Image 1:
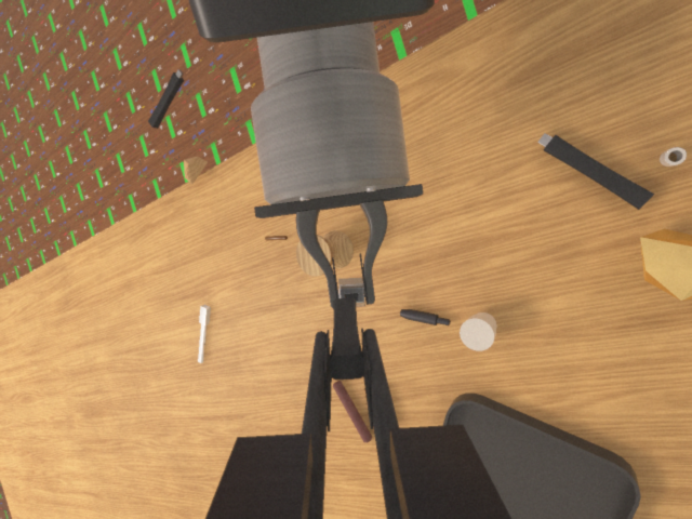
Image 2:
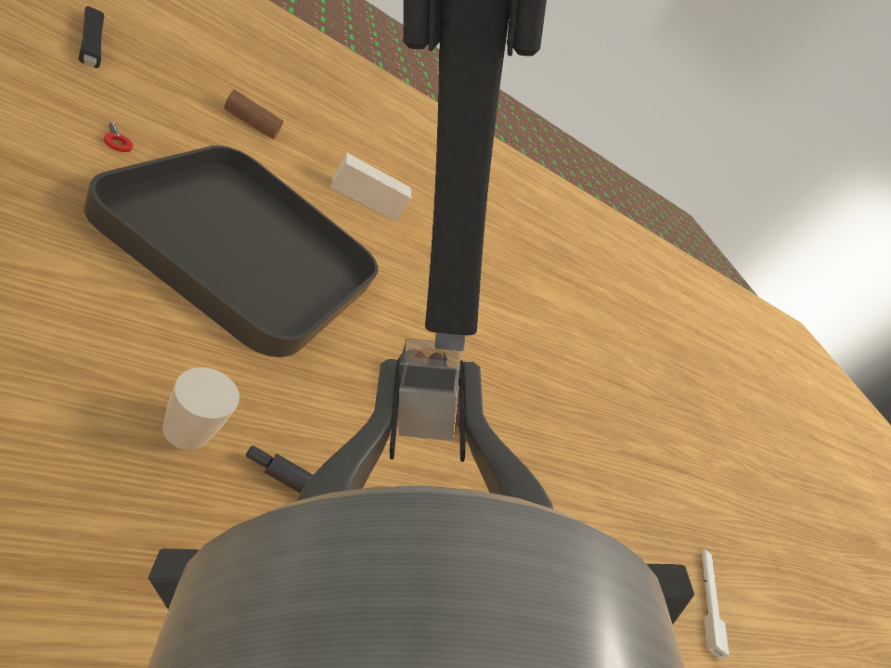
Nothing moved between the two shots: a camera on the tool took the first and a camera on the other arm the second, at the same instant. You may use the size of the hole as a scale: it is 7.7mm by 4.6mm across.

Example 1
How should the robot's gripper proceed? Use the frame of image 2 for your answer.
Move the grasped item 4.3 mm left and 2.0 mm to the near side. Then push it straight in.
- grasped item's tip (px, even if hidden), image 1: [344, 302]
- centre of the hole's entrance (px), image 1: [352, 297]
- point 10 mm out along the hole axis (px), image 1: [352, 303]
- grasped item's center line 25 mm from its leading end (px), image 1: [345, 318]
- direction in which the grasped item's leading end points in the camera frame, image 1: [-0.01, -0.19, 0.98]
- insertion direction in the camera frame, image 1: [-0.02, -0.19, 0.98]
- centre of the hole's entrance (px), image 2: [431, 352]
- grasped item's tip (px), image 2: [450, 345]
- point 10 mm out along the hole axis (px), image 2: [433, 317]
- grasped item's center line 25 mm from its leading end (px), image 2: [457, 251]
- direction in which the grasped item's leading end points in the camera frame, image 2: [-0.05, 0.83, 0.56]
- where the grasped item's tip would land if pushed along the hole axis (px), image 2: [449, 348]
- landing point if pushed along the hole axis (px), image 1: [344, 302]
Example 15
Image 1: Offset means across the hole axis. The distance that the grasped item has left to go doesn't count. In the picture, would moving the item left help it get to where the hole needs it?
No
